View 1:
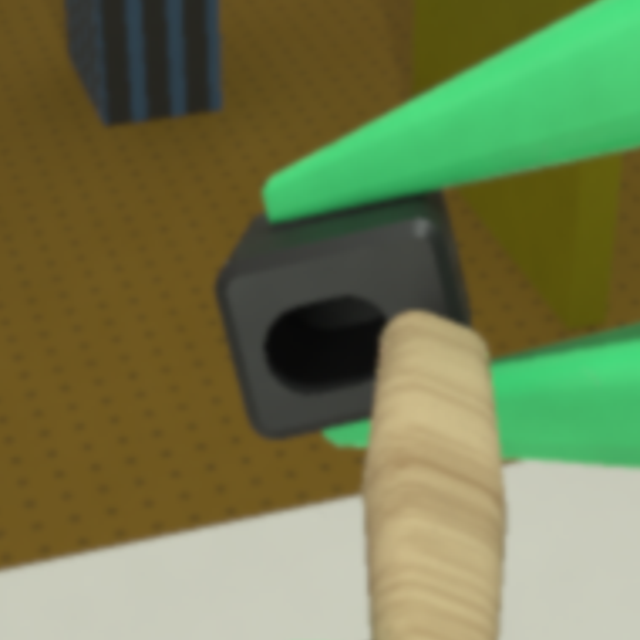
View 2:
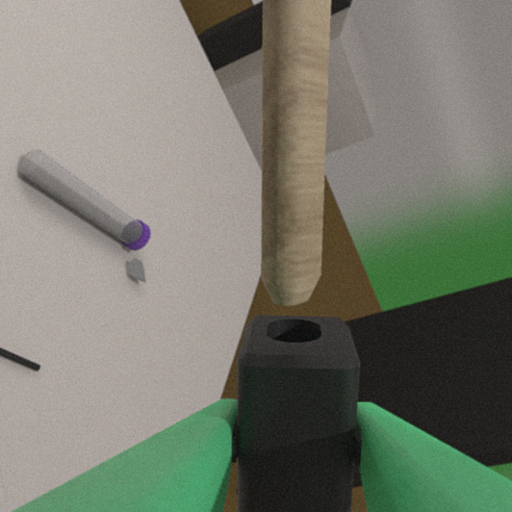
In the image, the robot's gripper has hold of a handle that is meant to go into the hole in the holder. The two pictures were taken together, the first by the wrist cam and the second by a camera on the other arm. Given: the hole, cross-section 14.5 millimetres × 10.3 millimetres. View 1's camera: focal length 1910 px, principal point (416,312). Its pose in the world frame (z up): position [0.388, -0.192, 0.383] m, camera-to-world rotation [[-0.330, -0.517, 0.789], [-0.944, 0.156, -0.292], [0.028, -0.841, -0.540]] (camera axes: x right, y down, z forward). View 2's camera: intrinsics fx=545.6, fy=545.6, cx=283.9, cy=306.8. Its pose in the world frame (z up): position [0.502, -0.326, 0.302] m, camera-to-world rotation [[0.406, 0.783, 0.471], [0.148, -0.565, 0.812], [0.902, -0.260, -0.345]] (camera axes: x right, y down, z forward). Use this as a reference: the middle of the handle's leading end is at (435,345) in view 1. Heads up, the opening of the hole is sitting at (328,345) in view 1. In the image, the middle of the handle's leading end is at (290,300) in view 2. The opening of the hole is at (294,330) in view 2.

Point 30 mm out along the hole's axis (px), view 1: (310,415)
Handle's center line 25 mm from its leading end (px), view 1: (435,404)
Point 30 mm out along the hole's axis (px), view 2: (297,166)
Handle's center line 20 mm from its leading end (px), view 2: (293,175)
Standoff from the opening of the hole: 9 mm
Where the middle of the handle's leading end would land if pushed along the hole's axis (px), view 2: (289,351)
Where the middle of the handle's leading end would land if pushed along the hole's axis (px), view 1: (435,327)

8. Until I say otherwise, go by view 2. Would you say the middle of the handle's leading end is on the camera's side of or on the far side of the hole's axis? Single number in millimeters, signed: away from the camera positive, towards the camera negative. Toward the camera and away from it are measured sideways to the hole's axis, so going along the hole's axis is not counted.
-12

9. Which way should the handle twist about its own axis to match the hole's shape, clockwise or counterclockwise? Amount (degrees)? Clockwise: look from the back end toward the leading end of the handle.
36 deg counterclockwise

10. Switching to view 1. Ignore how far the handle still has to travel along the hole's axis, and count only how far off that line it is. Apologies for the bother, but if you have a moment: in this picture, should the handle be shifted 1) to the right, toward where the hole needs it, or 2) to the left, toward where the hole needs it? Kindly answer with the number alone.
2

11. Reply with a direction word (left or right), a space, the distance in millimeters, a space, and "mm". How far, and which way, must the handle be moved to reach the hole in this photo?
left 12 mm
